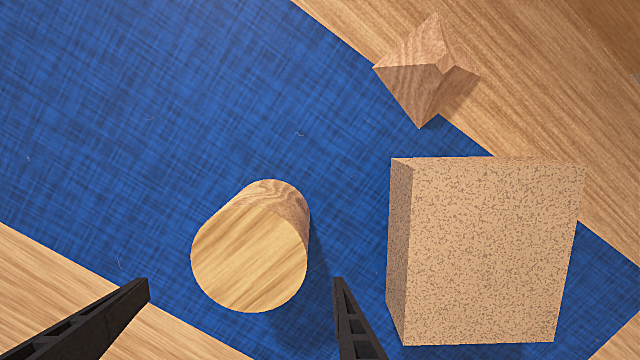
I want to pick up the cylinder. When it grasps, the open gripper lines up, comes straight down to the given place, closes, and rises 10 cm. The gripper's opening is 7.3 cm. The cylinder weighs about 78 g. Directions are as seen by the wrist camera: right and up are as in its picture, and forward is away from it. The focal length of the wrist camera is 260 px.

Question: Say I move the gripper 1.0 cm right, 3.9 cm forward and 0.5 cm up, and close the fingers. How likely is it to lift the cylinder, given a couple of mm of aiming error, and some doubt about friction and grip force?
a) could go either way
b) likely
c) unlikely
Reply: a

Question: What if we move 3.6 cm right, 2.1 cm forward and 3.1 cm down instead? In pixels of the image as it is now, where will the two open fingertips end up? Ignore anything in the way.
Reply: (254, 333) and (405, 332)

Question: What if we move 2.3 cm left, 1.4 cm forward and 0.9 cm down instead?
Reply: (118, 296) and (280, 295)

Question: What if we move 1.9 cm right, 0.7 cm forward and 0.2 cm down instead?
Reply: (206, 286) and (376, 286)

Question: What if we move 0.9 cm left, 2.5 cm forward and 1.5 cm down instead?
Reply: (163, 298) and (311, 298)

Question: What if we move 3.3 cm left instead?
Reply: (66, 288) and (250, 287)

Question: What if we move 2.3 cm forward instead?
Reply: (179, 269) and (330, 268)

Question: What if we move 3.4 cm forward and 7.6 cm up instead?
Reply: (191, 118) and (329, 119)
